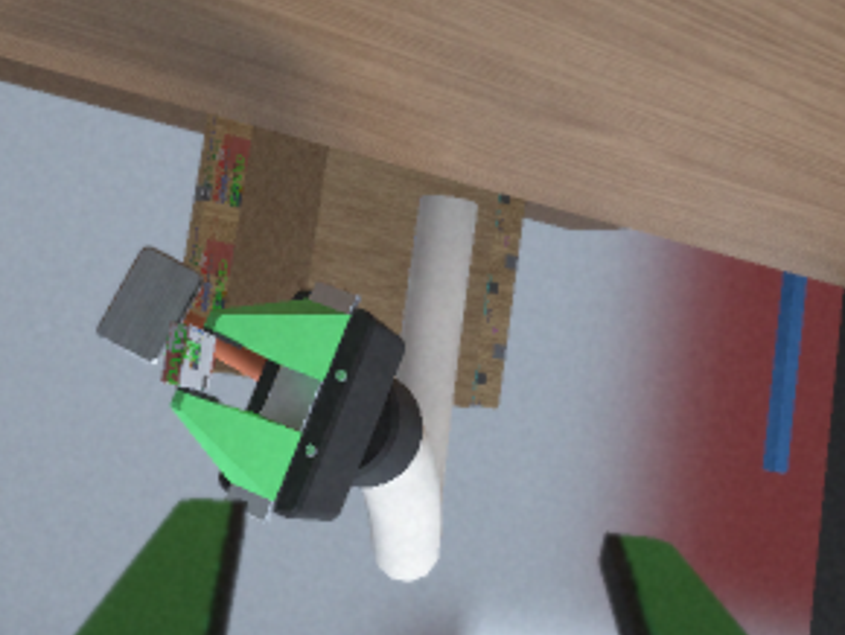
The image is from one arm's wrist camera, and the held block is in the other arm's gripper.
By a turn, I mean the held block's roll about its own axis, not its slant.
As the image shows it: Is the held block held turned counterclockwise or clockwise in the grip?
Counterclockwise
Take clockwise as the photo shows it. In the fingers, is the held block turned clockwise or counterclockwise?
Counterclockwise
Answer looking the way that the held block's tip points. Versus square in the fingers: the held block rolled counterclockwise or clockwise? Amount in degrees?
Clockwise, 14°
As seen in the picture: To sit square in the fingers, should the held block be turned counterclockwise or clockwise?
Clockwise
